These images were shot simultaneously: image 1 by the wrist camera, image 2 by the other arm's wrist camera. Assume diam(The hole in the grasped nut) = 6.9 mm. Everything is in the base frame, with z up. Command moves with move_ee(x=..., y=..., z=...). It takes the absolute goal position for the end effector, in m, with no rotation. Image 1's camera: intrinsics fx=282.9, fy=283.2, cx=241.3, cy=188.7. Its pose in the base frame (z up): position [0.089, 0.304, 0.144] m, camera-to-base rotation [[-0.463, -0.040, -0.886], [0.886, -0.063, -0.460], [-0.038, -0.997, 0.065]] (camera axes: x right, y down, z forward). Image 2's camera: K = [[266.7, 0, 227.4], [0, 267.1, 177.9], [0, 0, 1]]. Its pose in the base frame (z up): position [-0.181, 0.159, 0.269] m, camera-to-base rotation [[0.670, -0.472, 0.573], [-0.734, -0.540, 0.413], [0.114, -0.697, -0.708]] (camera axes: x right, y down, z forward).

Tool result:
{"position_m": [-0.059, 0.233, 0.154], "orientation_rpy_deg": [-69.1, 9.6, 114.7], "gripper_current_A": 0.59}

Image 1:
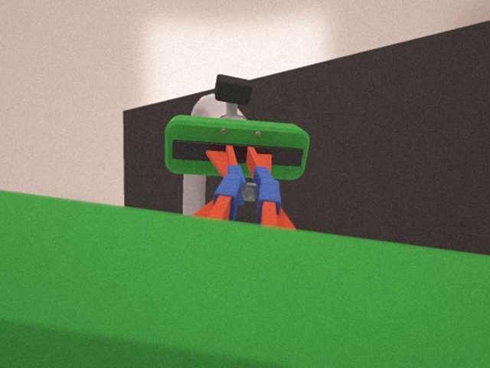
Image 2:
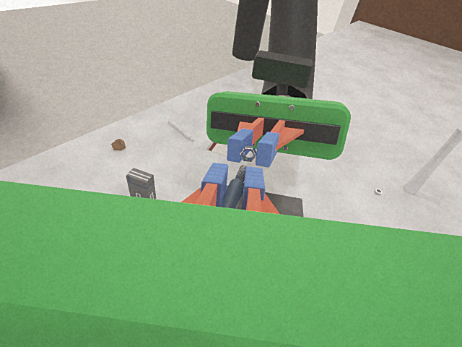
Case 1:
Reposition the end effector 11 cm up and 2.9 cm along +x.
move_ee(x=-0.030, y=0.233, z=0.264)
